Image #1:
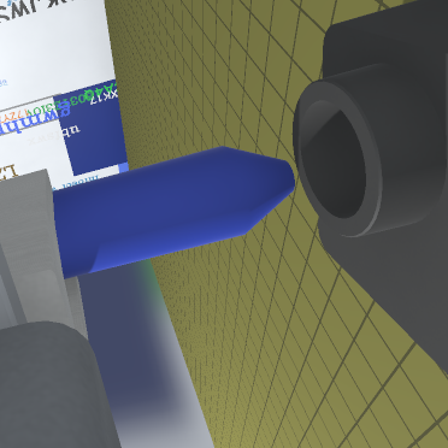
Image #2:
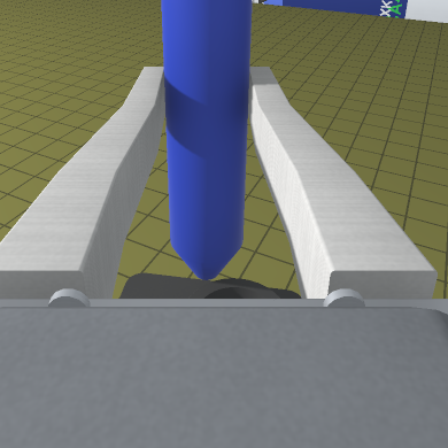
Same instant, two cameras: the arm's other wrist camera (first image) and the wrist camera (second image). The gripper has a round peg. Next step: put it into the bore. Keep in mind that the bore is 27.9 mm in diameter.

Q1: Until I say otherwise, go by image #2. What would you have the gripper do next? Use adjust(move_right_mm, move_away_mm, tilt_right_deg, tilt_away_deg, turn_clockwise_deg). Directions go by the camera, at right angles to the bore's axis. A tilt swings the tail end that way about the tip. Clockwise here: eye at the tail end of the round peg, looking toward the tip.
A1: adjust(10.4, -20.4, 0, 0, 0)
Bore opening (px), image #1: x=329, y=160
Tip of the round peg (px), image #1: x=287, y=176
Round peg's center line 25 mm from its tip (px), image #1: x=197, y=199
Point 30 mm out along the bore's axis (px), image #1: x=200, y=193
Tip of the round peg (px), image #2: x=206, y=270
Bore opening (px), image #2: x=236, y=320
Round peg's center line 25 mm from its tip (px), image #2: x=206, y=214
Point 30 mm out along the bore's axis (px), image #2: x=238, y=247
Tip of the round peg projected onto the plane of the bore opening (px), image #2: x=206, y=272
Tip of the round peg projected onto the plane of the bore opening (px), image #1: x=291, y=175
